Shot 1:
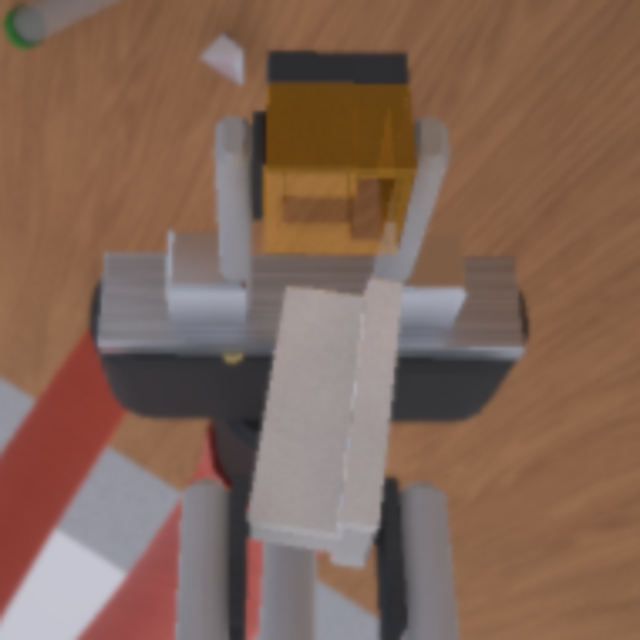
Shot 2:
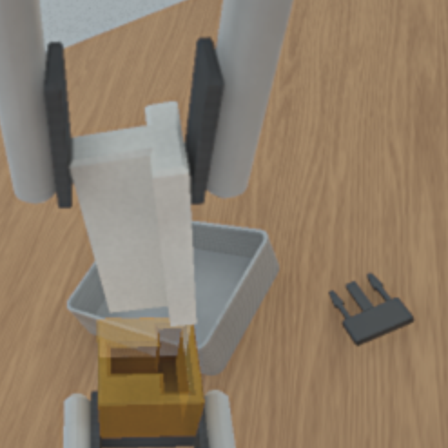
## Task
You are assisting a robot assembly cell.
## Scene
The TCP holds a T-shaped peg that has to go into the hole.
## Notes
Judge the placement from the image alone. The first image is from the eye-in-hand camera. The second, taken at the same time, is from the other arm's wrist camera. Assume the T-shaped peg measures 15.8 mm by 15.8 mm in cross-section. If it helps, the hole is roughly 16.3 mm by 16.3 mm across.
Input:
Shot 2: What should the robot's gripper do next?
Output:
Tilt the T-shaped peg's rear end 8° right, pivoting on its leading end. Move the T-shaped peg 0.5 mm right and 2.9 mm towards the camera. Then push it straight in.
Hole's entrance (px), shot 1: (336, 215)
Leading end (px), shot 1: (340, 302)
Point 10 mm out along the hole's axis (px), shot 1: (338, 268)
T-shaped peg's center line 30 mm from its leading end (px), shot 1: (314, 498)
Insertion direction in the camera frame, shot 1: [0.02, -0.87, 0.50]
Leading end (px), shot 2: (150, 296)
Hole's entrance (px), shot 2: (148, 357)
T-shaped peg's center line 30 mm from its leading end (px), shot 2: (130, 174)
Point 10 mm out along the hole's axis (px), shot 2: (150, 331)
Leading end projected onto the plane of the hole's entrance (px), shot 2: (146, 346)
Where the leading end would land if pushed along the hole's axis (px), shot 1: (336, 203)
